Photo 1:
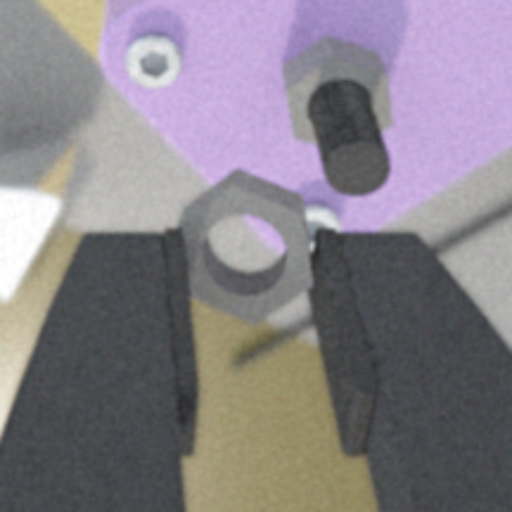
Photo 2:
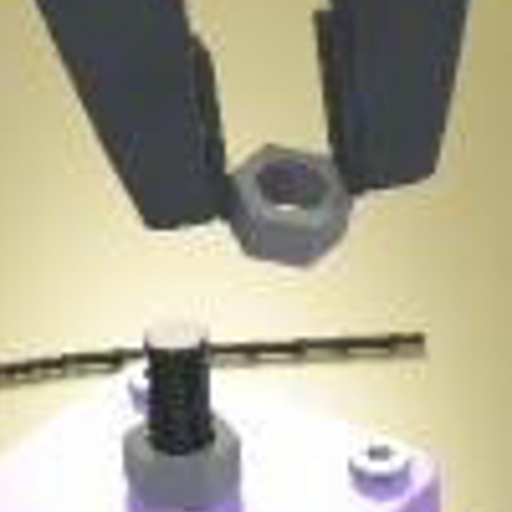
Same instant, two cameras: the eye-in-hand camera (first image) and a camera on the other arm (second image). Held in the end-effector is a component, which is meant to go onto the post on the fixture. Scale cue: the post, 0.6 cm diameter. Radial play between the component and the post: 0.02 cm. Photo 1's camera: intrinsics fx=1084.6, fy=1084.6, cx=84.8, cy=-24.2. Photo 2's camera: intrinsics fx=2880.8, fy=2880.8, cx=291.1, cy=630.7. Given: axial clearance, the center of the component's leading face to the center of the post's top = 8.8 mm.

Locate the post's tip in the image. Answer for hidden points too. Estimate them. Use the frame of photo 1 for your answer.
(357, 170)
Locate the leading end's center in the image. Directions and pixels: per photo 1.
(247, 233)
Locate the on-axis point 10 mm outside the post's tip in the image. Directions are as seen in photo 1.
(378, 241)
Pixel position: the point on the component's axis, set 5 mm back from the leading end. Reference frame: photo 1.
(244, 255)
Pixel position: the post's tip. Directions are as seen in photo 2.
(175, 333)
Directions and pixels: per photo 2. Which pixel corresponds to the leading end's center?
(282, 228)
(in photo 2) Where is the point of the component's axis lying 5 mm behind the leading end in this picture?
(291, 186)
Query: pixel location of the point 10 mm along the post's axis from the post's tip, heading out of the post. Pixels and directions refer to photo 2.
(170, 233)
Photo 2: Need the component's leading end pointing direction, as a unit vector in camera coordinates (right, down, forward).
[-0.17, 0.62, 0.77]
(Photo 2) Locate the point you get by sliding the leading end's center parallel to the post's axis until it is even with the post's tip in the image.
(284, 315)
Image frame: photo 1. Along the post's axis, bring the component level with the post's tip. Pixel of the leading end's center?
(241, 171)
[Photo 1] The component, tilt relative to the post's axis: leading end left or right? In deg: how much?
Right, 4°
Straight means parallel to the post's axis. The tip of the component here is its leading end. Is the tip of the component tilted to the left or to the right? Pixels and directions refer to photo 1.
The tip is tilted to the right.
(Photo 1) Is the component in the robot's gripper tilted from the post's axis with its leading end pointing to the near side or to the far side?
Far side
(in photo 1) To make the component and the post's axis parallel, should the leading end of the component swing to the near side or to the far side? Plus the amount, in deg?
Near side, 18°
